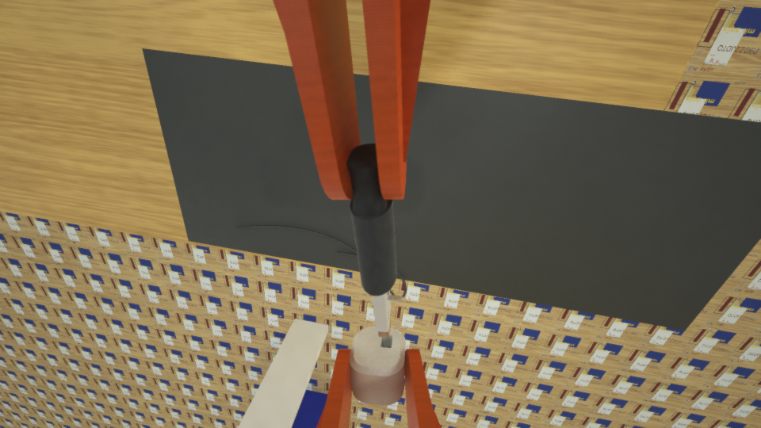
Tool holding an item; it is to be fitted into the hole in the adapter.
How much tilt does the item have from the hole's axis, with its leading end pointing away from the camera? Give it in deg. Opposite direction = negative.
9
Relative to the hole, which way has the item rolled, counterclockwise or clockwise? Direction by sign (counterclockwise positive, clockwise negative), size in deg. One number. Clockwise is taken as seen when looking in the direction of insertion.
0
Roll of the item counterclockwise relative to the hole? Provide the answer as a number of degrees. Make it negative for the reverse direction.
0
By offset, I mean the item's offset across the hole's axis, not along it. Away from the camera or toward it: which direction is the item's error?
Toward the camera.
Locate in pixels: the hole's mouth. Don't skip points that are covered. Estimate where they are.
(386, 341)
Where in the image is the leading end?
(384, 330)
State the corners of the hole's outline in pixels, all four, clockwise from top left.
(382, 334), (392, 335), (391, 348), (380, 347)
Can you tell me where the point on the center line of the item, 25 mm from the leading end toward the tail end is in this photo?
(379, 275)
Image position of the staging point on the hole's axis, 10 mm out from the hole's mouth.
(386, 319)
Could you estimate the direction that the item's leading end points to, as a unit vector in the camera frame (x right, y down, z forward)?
[0.08, 0.83, 0.56]
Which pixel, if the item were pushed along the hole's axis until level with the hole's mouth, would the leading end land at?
(385, 352)
